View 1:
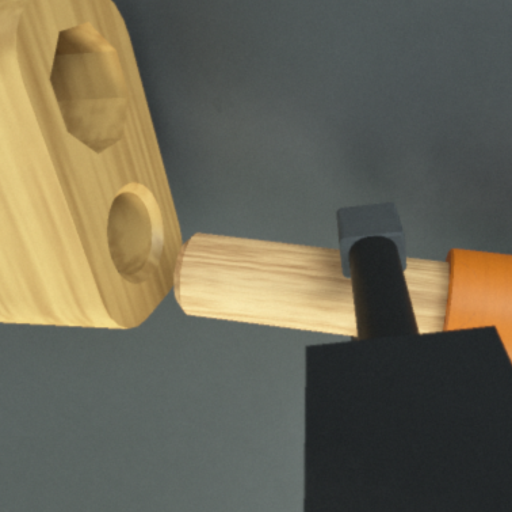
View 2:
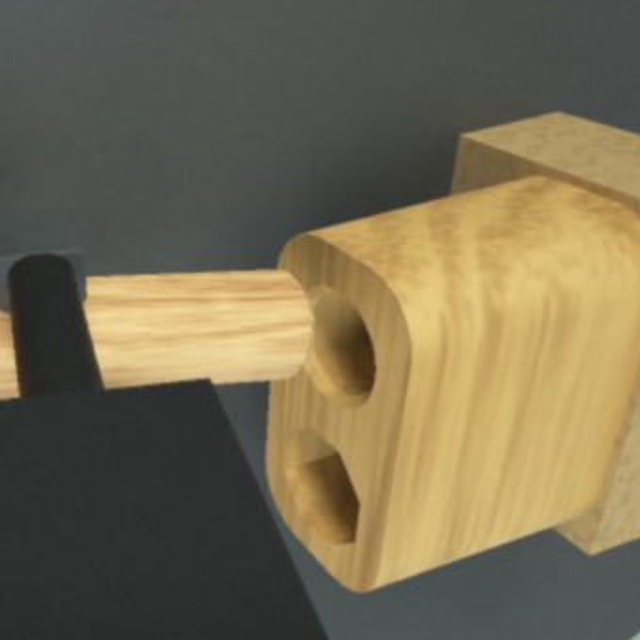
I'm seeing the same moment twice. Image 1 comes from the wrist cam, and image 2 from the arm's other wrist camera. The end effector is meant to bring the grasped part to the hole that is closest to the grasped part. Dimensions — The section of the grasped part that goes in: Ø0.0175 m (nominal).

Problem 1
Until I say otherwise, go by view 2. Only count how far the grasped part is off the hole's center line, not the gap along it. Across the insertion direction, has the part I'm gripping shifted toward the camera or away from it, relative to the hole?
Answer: It has shifted toward the camera.

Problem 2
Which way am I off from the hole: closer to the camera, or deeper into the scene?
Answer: Closer to the camera.

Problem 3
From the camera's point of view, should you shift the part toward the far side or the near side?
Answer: The far side

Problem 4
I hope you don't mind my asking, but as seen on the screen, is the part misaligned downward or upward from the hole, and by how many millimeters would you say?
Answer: Upward, 5 mm

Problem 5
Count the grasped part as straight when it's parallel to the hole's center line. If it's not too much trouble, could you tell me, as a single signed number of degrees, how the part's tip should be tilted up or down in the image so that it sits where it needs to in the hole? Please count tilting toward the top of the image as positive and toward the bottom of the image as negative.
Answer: +11°

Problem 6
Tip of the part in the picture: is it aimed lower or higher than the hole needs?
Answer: lower

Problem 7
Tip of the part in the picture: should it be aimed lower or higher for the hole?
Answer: higher
